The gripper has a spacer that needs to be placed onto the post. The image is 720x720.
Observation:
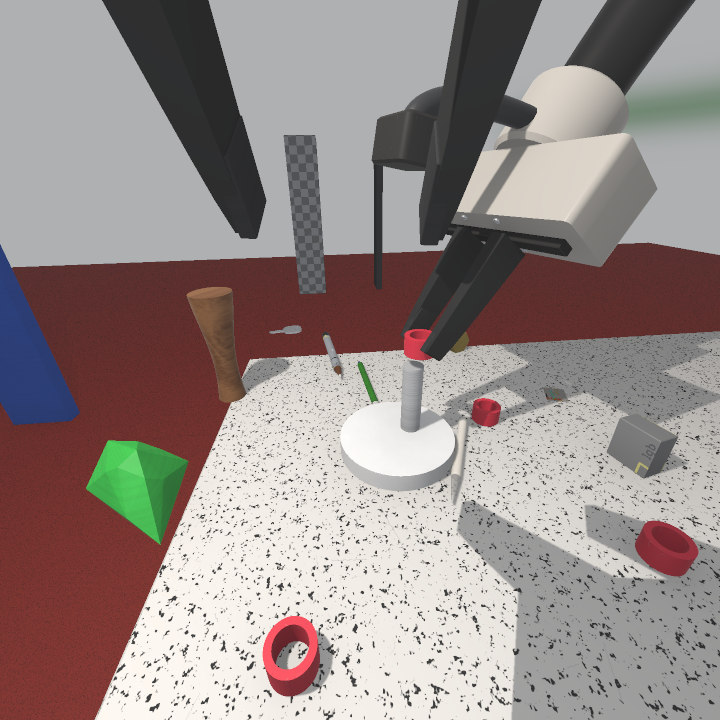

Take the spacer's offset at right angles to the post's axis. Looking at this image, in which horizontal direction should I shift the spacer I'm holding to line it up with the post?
To the left.
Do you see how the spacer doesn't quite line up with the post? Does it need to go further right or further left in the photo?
It needs to go further left.
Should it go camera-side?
Yes.
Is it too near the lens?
No
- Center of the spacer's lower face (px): (419, 353)
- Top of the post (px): (413, 365)
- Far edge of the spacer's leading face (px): (420, 346)
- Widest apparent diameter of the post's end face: 21 px
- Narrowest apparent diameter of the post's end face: 10 px
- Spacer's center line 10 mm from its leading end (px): (420, 341)
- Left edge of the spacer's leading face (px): (403, 352)
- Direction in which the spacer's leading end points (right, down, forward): [0.02, 0.89, 0.45]
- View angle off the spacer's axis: 64°
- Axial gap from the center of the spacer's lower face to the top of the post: 9.7 mm
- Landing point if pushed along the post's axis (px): (419, 364)
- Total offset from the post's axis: 5.2 mm
